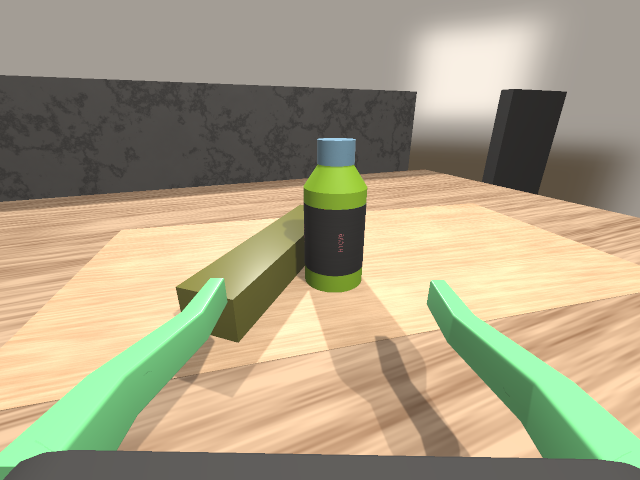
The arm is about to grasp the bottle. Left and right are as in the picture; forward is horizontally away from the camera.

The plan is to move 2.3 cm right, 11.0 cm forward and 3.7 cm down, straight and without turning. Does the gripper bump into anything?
Yes

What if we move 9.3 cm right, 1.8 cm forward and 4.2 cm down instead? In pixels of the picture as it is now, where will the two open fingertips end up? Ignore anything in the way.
[394, 333] and [561, 335]
